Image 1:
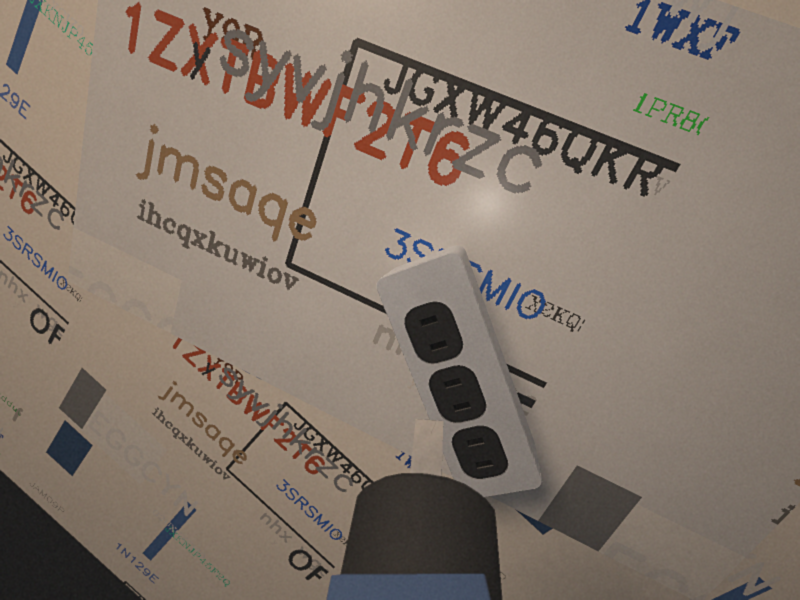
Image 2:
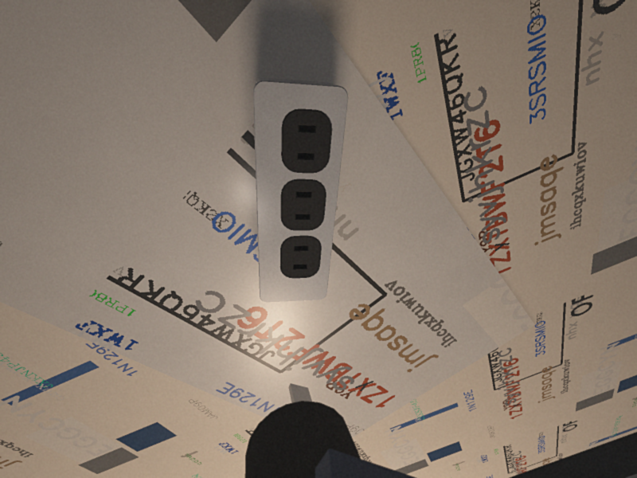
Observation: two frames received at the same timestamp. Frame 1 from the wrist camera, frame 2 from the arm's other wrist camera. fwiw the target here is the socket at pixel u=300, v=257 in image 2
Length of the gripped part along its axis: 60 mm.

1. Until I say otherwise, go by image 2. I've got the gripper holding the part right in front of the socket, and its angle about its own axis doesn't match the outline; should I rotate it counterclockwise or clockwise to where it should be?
Rotate it 23° counterclockwise.

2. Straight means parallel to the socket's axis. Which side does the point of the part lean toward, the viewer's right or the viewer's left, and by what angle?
The viewer's left, 6°

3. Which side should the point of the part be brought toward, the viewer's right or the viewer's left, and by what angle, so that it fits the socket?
The viewer's right, 6°

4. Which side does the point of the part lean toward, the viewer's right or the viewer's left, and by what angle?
The viewer's left, 6°

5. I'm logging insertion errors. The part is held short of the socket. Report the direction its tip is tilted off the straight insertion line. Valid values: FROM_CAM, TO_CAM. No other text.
FROM_CAM

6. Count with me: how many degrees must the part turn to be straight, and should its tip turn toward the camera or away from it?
21 degrees, toward the camera.

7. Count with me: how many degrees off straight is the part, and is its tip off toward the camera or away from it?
21 degrees, away from the camera.

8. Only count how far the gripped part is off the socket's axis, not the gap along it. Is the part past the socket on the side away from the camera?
No

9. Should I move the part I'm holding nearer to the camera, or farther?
I should move it farther.

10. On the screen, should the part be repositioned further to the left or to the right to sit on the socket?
It should be repositioned further to the right.

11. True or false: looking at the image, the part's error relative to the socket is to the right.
False

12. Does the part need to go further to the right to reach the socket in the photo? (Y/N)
Y
